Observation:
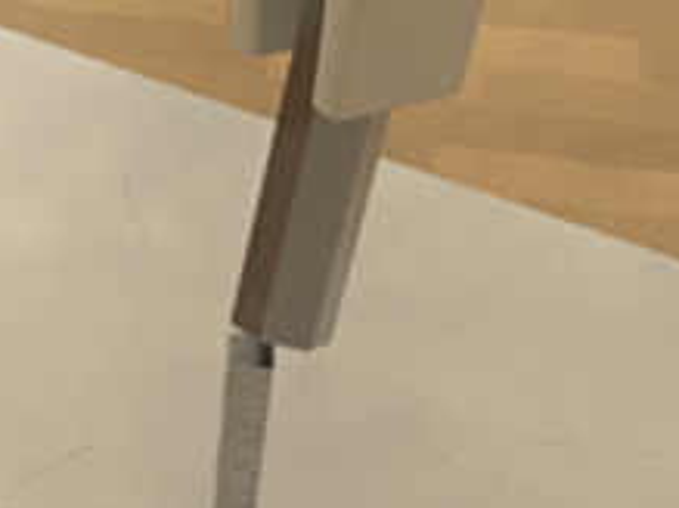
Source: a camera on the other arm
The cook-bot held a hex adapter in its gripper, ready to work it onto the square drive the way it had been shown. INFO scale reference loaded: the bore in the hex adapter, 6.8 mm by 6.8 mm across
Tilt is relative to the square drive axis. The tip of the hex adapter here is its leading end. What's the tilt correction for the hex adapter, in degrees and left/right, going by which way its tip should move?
7° right
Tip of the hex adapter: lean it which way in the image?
Right
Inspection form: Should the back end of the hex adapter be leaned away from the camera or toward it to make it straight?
The back end should be leaned 31° toward the camera.
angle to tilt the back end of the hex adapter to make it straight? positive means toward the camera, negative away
+31°
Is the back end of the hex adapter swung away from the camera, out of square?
Yes
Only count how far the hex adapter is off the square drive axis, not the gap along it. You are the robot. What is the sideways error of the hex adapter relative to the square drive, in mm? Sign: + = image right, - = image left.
+3.6 mm
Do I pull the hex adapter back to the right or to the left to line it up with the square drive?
left
